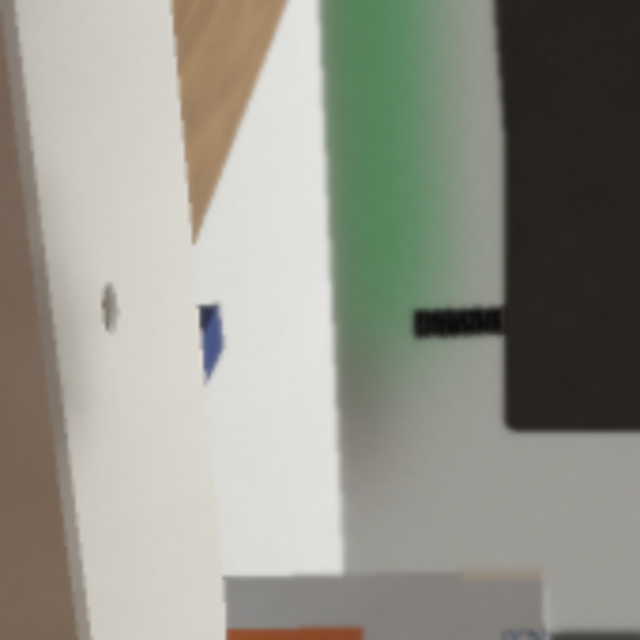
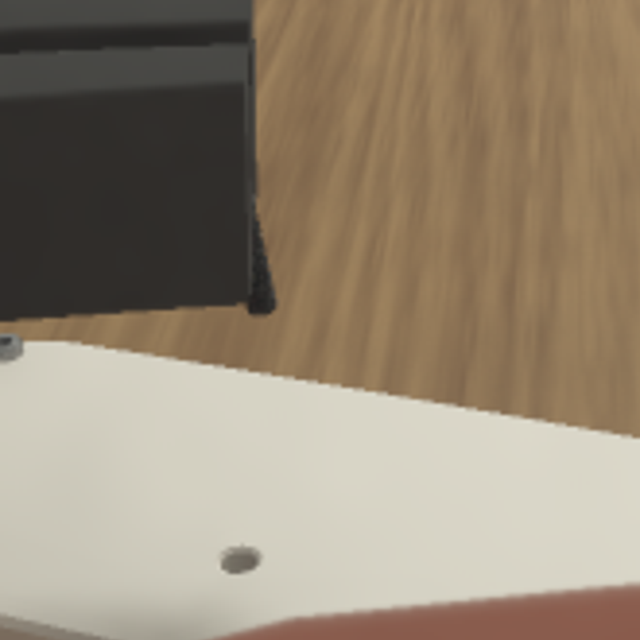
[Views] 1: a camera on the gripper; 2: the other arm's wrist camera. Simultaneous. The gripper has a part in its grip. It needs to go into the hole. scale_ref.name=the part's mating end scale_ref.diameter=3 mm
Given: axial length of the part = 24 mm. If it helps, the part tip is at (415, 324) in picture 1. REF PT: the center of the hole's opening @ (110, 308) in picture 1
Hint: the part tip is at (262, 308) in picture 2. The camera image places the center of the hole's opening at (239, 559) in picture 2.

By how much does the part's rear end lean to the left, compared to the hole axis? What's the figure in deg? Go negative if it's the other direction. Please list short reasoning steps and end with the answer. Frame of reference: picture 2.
Tip at (262, 308)
10 mm back along its center line: (242, 219)
If it were straight, that would be at (256, 210)
The difference has a component of 14.7 px to the left
At about 11.02 px/mm, that's 14.7 / 11.02 = 1.3 mm
Its rear end leans asin(1.3 / 10) = 7° that way, so its tip points to the right
Answer: 7
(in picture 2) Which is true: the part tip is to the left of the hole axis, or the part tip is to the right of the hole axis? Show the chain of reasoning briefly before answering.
Tip at (262, 308), hole at (239, 559)
Gap along the axis ≈ 27.1 mm
Pushed straight in, it lands at (280, 545)
Its miss has a component of 42.7 px to the right
Scale that way ≈ 9.88 px/mm
Offset = 42.7 / 9.88 = 4.3 mm
Answer: right
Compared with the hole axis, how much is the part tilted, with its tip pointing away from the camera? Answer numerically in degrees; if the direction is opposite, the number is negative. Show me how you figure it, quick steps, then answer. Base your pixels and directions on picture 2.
If it were straight, the part would be seen about 63° from end-on
It's seen about 55° from end-on
Its rear end leans 63 - 55 = 8° nearer to the camera, so its tip points further from the camera
Answer: 8
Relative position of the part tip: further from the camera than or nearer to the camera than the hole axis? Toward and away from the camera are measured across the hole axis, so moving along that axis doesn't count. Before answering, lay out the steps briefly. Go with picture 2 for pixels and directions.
Picture 2: tip at (262, 308), hole at (239, 559)
Picture 1: tip at (415, 324), hole at (110, 308)
Let g be the gap along the axis, d the offset away from picture 2's camera, and s the offset to the right in picture 2
s ≈ 4.3 mm
In picture 2 it looks 23.1 mm out along the axis: 0.82 g + 0.57 d - 0.01 s = 23.1
In picture 1 it looks 2.2 mm across the axis (down is positive): -0.64 d + 0.77 s = 2.2
Solving: g = 27.0 mm, d = 1.7 mm
Answer: further
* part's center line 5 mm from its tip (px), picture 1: (467, 322)
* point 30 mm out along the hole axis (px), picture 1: (444, 299)
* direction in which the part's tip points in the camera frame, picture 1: [-0.98, 0.03, 0.21]
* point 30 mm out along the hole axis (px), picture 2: (214, 292)
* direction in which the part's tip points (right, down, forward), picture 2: [0.05, 0.69, 0.72]
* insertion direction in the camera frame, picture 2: [-0.05, 0.80, 0.60]
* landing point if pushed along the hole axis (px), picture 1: (123, 332)
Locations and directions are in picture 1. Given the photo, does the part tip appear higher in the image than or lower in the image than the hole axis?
lower
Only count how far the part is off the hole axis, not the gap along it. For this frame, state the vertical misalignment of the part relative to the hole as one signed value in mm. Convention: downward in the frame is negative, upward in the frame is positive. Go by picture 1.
-2.2 mm
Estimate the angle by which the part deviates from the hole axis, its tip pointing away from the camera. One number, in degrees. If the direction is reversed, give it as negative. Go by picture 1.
11
